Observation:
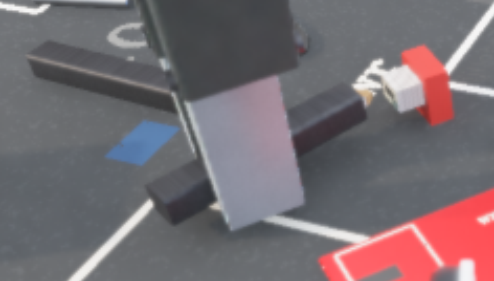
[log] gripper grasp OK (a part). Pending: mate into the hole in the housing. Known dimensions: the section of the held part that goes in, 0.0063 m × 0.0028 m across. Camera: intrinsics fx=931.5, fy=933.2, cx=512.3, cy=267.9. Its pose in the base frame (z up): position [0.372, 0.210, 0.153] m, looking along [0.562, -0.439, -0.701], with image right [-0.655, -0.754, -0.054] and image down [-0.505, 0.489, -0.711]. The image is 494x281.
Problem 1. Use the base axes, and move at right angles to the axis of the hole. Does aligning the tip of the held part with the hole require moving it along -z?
Yes

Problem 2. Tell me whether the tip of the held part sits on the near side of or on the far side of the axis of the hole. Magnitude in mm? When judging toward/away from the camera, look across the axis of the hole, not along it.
Can't tell exactly from this view: probably between 5.0 mm to the near side and 5.0 mm to the far side. I'd look again from closer, or from another side.

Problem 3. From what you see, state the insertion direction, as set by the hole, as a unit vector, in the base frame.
[-0.21, -0.98, 0.00]

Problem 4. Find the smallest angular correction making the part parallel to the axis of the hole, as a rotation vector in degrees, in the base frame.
[1, 0, -14]

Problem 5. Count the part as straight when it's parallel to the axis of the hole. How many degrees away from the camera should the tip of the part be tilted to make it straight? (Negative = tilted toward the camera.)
-11.4°

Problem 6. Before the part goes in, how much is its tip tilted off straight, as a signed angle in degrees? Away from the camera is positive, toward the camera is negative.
+11.4°

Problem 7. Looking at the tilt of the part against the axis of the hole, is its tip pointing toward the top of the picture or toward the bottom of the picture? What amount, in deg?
8.4° up

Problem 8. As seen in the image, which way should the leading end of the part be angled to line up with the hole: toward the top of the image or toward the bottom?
bottom

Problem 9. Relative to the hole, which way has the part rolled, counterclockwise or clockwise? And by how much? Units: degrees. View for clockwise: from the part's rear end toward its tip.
Unclear from this view: somewhere between 16.0° clockwise and 25.0° counterclockwise. A closer look or another angle would help.

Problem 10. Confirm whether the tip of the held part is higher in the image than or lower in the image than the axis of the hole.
Higher

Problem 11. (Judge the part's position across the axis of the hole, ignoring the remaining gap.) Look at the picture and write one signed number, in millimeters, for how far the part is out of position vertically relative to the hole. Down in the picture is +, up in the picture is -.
-1.9 mm

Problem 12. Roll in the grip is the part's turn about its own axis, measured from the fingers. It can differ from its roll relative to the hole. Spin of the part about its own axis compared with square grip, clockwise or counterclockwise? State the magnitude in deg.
Hard to tell from this view: somewhere between 2.0° clockwise and 40.0° counterclockwise. I'd look again from closer, or from another side.

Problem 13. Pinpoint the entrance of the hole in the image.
(390, 93)

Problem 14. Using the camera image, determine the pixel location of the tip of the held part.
(369, 92)

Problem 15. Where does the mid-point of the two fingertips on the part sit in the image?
(247, 174)

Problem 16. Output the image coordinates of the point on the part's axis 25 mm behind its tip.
(292, 134)

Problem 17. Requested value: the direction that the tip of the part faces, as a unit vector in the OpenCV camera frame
[0.73, -0.51, 0.45]

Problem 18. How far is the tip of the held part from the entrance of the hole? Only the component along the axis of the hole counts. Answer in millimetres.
5.8 mm

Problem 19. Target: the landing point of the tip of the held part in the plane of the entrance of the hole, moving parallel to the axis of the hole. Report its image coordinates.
(389, 85)

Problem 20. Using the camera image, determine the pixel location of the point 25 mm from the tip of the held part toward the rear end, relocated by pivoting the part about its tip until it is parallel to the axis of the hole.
(282, 122)

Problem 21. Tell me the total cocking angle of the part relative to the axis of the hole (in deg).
14.2
